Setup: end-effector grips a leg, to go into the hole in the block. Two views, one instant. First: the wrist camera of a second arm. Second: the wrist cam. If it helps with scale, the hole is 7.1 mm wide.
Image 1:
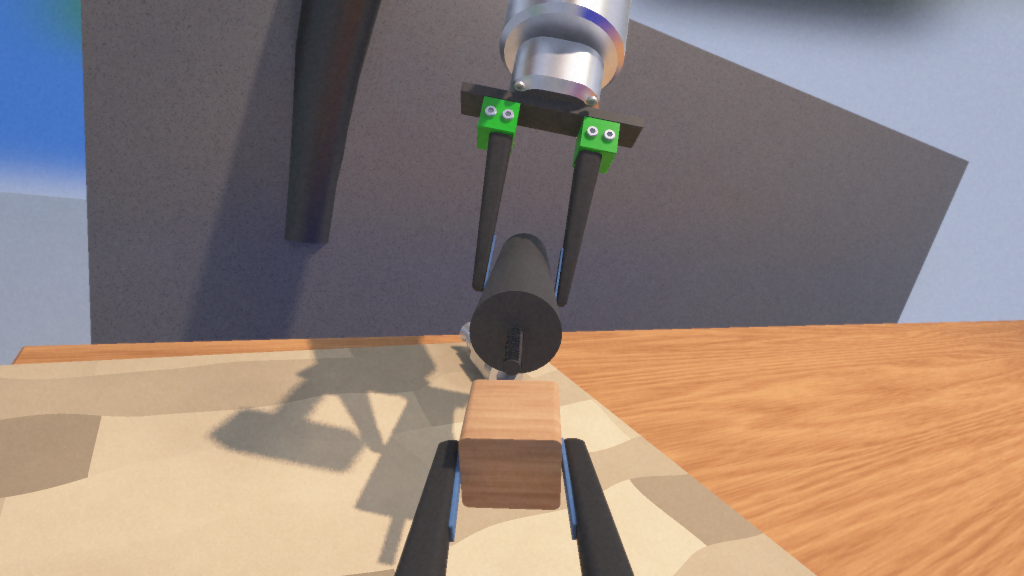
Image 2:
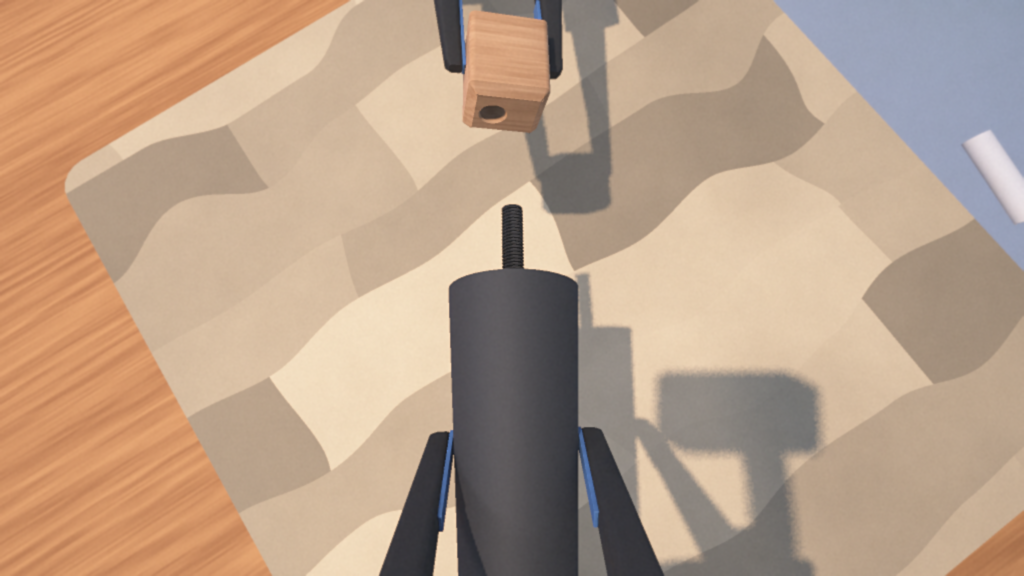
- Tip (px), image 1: [511, 368]
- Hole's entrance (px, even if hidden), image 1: [528, 407]
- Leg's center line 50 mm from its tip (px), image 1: [518, 303]
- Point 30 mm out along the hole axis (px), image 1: [530, 351]
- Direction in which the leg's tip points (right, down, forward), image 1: [-0.06, 0.38, -0.92]
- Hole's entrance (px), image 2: [492, 114]
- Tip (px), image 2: [512, 208]
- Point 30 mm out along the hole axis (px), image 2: [493, 212]
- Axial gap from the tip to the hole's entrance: 26.5 mm
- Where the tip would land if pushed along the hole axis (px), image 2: [510, 125]
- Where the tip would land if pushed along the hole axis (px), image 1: [506, 419]
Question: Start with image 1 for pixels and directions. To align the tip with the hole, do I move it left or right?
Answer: Right
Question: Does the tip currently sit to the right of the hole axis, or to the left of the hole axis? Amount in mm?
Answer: Left, 5.5 mm
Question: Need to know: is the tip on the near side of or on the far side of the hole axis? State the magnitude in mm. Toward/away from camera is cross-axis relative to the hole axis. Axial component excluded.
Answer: Far side, 4.3 mm
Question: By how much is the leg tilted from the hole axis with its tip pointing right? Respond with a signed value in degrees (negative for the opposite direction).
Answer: 0
